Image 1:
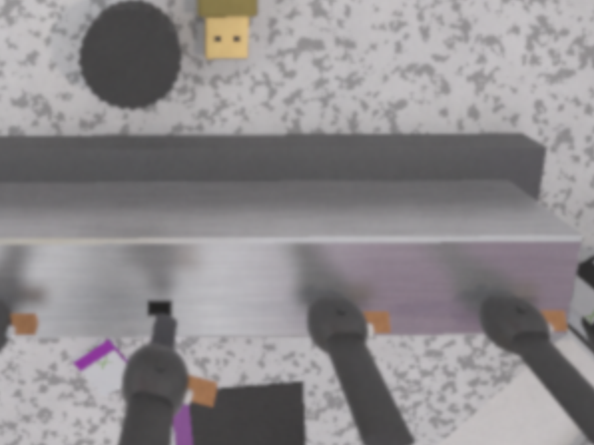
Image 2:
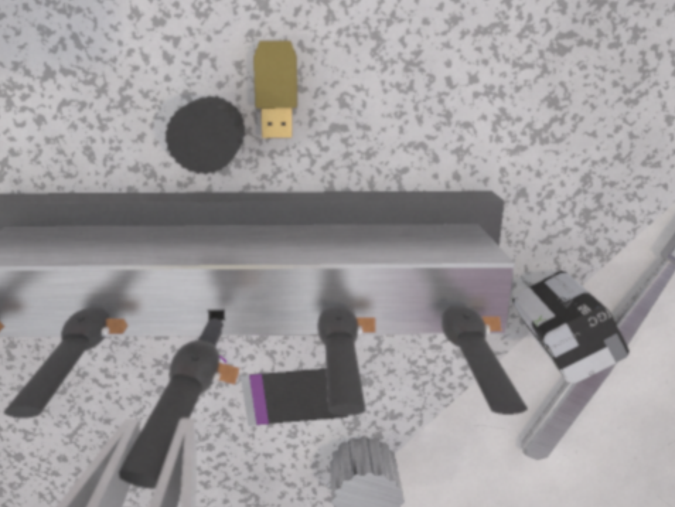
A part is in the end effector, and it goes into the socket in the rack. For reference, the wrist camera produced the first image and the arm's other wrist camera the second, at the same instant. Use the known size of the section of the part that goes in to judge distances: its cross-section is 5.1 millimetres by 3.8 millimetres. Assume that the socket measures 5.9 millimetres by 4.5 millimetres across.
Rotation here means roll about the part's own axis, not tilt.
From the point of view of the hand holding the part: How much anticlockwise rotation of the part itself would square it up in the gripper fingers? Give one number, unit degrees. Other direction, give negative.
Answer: 14
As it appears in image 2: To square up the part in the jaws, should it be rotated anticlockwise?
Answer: Yes
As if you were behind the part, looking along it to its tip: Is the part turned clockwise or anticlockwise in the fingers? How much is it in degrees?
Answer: Clockwise, 14°
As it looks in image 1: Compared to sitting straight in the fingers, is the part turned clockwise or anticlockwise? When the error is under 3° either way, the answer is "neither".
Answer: Clockwise
